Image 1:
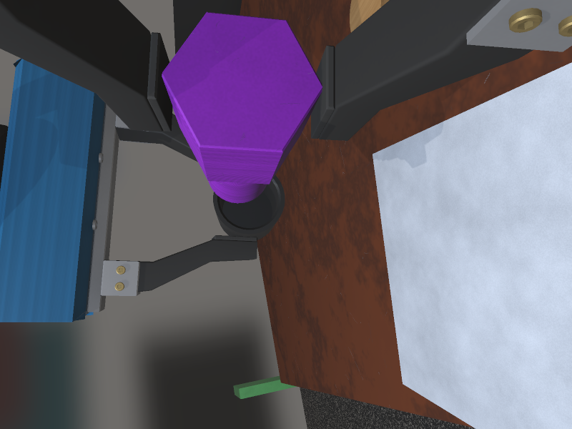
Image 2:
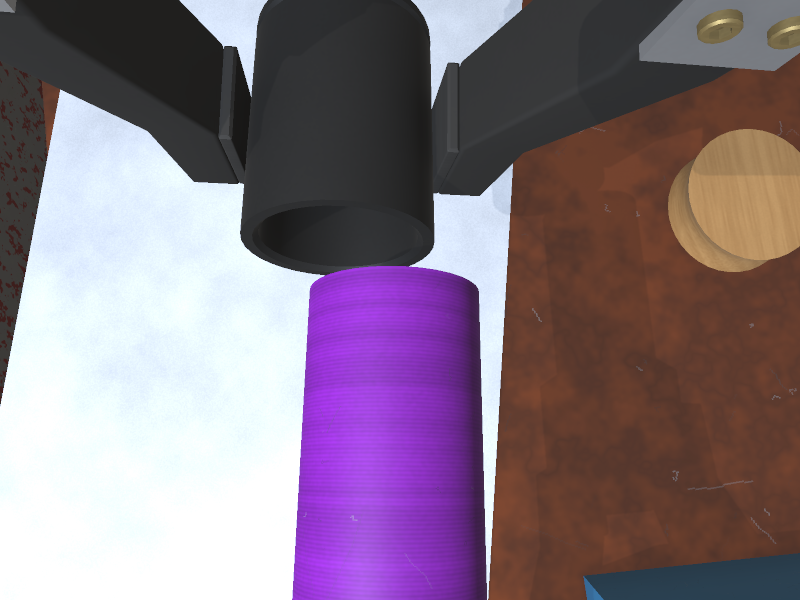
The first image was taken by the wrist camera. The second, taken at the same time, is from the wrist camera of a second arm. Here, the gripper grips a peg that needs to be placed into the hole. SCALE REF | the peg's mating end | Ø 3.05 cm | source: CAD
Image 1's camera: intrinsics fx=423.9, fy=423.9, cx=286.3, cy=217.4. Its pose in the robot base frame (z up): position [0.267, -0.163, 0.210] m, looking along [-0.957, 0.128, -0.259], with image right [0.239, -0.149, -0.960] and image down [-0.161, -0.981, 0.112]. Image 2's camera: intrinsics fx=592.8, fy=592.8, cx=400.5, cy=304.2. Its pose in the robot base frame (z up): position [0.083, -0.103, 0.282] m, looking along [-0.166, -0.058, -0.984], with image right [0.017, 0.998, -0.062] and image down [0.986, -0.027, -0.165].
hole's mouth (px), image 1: (249, 198)
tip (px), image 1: (238, 172)
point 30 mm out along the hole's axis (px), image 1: (251, 186)
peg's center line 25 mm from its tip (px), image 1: (239, 159)
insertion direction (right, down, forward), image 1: [-0.11, 0.14, 0.98]
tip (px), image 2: (394, 294)
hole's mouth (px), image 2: (338, 243)
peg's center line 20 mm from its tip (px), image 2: (392, 405)
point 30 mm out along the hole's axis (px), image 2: (334, 397)
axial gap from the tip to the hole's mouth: 12 mm
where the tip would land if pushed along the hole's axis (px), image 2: (394, 233)
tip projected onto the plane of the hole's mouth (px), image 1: (238, 178)
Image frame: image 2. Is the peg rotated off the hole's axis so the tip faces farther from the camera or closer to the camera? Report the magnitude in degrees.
1° closer
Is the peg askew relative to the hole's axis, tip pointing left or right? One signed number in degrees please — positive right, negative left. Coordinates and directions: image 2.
1
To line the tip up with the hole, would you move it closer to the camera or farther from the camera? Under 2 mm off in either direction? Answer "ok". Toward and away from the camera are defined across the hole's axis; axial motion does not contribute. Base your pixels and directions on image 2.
farther
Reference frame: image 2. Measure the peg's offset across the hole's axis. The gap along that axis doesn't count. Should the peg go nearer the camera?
No
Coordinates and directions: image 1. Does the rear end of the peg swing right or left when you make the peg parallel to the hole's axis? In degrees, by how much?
1° left
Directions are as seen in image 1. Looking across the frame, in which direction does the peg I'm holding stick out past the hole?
To the left.
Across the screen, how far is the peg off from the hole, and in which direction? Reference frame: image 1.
6 mm to the left
